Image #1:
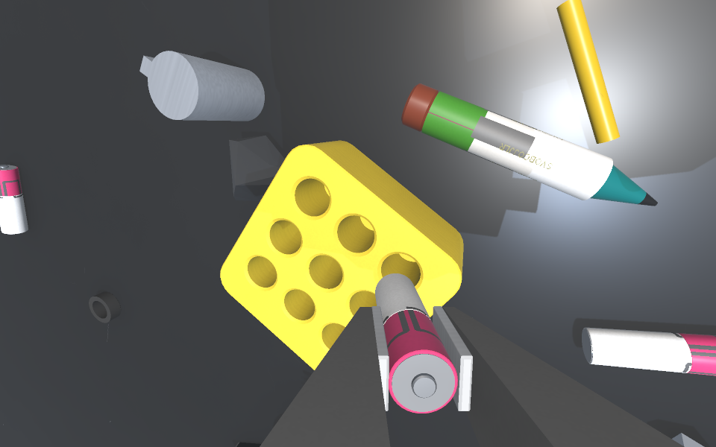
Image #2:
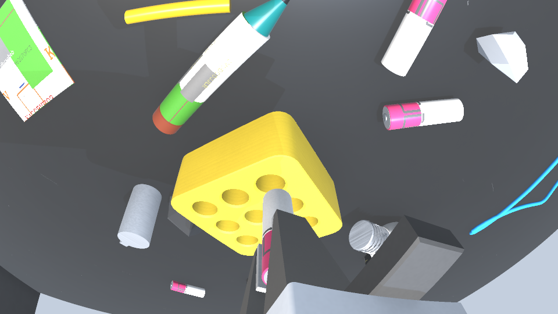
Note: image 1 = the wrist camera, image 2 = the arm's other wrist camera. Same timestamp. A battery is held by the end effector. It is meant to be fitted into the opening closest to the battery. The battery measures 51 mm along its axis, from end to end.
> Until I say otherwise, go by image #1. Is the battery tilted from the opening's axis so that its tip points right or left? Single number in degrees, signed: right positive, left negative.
-14
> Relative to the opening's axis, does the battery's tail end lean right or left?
Right
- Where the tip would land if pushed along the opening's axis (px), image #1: (399, 281)
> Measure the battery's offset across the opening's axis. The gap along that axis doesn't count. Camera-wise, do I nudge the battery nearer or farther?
nearer
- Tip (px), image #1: (394, 292)
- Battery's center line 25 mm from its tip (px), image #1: (405, 325)
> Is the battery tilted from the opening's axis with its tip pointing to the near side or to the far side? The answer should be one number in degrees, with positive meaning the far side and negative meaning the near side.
14
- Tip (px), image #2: (277, 200)
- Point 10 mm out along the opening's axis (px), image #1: (394, 285)
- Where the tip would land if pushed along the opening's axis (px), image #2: (276, 187)
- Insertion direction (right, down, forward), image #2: [-0.03, -0.70, 0.71]
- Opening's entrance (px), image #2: (270, 185)
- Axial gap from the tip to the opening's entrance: 0.008 m
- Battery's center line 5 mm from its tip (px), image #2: (277, 206)
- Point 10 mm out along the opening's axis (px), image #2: (270, 201)
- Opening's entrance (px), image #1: (399, 273)
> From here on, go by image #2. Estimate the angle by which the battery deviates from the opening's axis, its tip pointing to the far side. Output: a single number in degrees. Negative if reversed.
20
